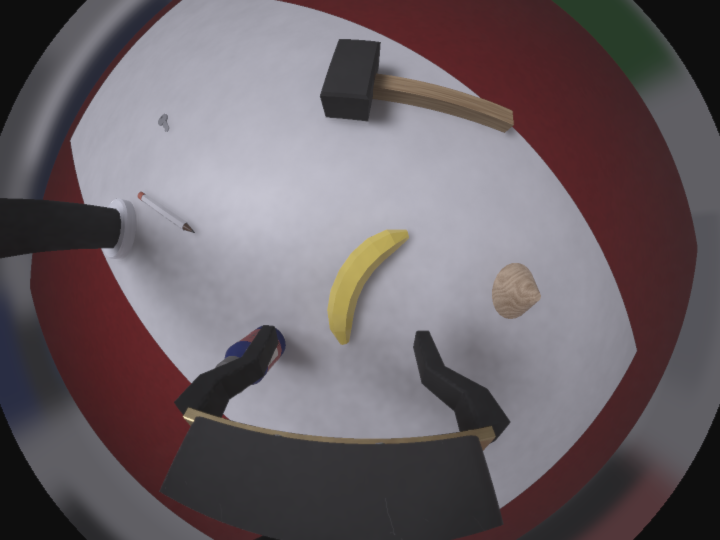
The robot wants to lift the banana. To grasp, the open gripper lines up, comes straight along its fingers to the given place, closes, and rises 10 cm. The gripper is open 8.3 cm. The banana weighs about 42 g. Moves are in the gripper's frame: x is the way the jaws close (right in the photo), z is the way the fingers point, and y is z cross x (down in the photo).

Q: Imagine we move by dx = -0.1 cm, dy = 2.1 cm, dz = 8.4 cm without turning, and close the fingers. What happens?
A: It's held firmly, and lifts cleanly.
